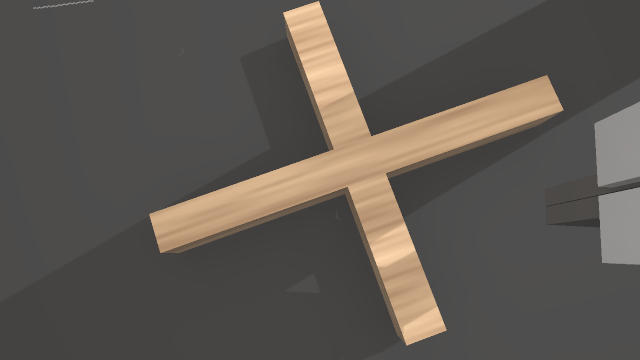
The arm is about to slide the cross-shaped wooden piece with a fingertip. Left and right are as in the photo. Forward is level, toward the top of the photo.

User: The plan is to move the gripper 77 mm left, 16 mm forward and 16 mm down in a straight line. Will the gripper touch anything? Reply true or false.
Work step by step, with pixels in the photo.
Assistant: Path of the gripper's tip: [579, 208] to [328, 169]
Height above the table: 50 mm to 34 mm
Nothing is in the way.
Answer: false
